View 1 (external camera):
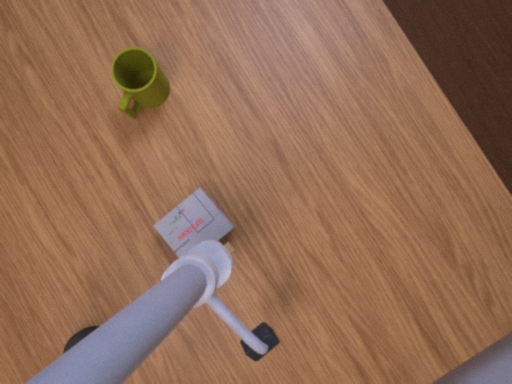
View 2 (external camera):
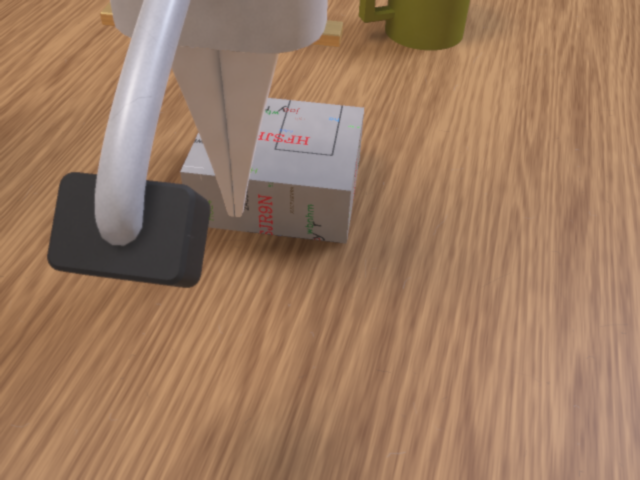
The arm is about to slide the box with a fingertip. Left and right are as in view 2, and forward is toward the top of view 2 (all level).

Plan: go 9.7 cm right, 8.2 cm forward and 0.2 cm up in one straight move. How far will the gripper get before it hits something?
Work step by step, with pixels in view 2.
Path of the gripper's tip: (235, 214) to (398, 130)
Height above the table: 3.0 cm to 3.2 cm
After 1.9 cm, a finger hits the box at (256, 180).
Answer: About 1.9 cm
